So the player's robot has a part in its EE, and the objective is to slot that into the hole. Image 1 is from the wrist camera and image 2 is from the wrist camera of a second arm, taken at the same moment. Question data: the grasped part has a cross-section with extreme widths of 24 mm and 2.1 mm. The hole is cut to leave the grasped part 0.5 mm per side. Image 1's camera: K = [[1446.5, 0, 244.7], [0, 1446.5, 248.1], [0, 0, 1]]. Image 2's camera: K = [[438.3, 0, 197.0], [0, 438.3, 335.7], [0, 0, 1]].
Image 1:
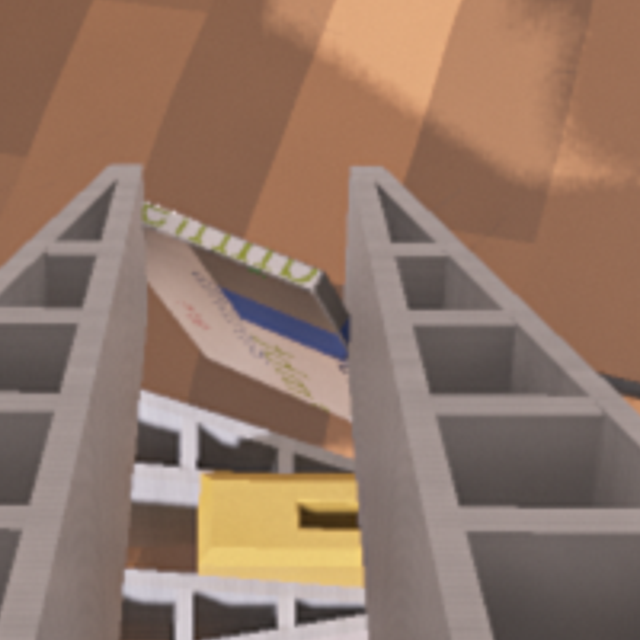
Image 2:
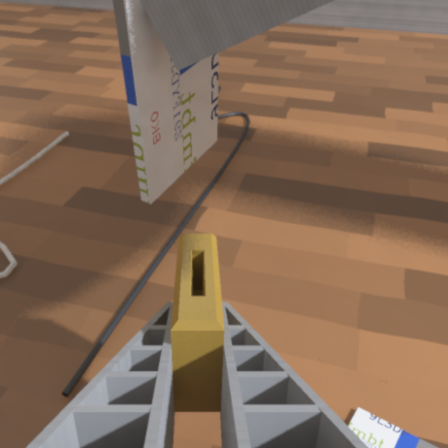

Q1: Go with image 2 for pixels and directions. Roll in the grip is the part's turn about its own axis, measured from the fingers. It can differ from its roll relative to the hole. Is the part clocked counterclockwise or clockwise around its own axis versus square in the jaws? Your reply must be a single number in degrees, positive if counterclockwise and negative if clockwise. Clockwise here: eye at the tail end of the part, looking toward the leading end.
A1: -32
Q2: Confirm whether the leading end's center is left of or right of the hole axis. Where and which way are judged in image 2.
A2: left
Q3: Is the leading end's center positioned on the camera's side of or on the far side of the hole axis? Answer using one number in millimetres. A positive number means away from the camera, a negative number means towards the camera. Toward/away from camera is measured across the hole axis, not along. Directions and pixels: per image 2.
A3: -13
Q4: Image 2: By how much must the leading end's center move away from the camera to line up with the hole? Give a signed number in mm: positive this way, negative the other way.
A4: +13
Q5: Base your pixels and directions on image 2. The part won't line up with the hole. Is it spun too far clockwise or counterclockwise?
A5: It's spun 31° too far clockwise.
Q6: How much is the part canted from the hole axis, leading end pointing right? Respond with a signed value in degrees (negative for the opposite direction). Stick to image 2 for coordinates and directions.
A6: +1
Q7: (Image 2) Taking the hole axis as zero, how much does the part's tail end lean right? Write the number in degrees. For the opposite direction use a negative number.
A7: -1
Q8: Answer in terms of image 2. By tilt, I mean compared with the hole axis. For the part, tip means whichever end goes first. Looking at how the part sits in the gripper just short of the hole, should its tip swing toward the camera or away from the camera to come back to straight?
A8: Its tip should swing 18° toward the camera.
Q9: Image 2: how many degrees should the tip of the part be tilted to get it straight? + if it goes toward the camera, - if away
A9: +18°
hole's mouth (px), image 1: (405, 515)
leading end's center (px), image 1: (306, 390)
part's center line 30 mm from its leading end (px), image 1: (207, 246)
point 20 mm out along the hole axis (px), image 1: (424, 451)
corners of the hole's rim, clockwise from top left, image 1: (298, 502), (510, 503), (513, 529), (299, 527)
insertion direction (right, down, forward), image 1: [0.00, 0.50, 0.87]
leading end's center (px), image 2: (181, 169)
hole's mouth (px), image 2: (197, 270)
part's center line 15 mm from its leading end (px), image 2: (177, 89)
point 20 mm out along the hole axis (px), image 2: (197, 192)
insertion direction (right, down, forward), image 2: [0.00, 0.81, 0.58]
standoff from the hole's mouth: 29 mm
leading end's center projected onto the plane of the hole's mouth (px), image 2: (184, 296)
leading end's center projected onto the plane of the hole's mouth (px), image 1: (296, 489)
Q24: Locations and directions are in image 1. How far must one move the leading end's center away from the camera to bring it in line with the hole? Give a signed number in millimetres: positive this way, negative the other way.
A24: 0
